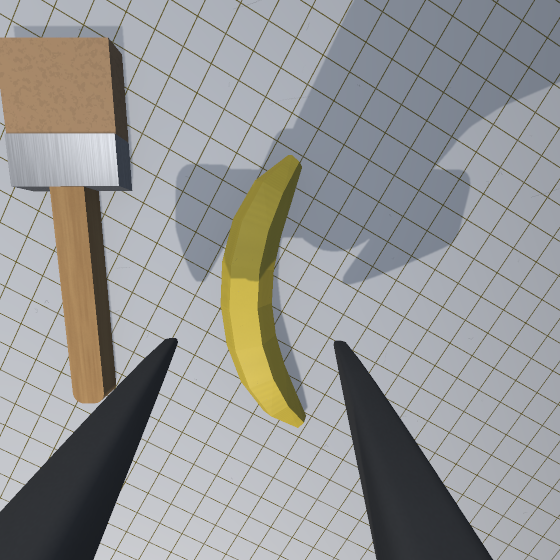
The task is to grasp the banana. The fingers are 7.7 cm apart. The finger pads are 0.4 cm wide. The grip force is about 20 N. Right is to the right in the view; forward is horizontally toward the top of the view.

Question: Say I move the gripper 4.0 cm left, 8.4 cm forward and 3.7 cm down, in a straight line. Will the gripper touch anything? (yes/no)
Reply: yes
